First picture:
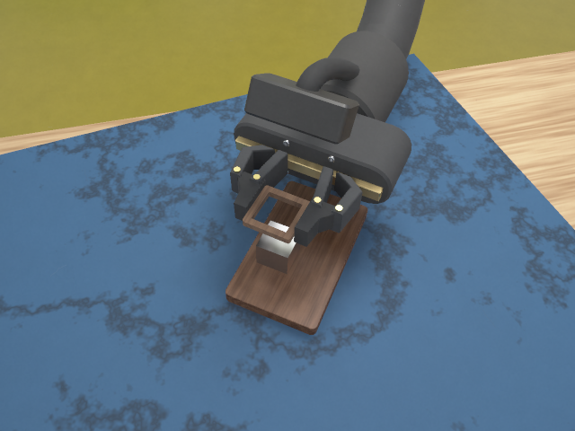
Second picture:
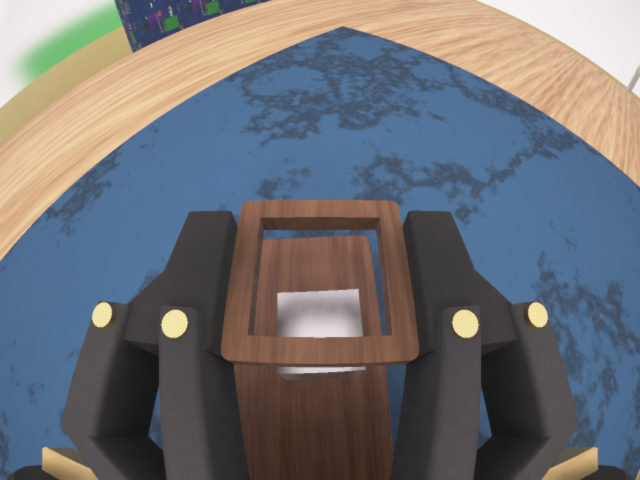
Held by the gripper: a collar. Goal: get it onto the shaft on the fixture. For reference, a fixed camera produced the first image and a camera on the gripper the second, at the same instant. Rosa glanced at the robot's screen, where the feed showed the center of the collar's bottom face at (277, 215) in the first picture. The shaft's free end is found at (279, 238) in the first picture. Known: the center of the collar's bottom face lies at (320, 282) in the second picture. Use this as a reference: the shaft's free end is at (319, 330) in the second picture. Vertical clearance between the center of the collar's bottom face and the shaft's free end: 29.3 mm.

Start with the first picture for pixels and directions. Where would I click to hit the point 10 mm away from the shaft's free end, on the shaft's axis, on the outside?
(279, 230)
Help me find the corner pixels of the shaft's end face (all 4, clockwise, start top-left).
(270, 220), (301, 231), (288, 258), (255, 245)
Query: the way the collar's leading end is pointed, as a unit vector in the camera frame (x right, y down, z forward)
[-0.01, 0.61, 0.79]
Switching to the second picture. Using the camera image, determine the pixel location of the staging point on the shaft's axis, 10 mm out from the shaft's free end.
(318, 321)
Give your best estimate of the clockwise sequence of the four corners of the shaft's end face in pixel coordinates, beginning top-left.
(277, 292), (358, 289), (365, 369), (277, 373)
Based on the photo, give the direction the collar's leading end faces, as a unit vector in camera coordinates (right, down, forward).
[0.00, 0.53, 0.85]
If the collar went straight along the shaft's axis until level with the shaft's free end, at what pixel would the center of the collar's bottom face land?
(321, 321)
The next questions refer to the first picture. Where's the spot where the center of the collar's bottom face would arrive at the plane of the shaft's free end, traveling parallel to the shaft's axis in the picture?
(276, 241)
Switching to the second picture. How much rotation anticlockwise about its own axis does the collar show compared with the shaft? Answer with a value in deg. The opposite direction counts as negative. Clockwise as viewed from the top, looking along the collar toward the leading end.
-2.6
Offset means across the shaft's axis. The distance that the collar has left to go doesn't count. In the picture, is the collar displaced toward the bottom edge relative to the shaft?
No
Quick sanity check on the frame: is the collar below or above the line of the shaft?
Above
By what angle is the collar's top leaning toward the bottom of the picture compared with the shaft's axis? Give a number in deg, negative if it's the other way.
-0.7
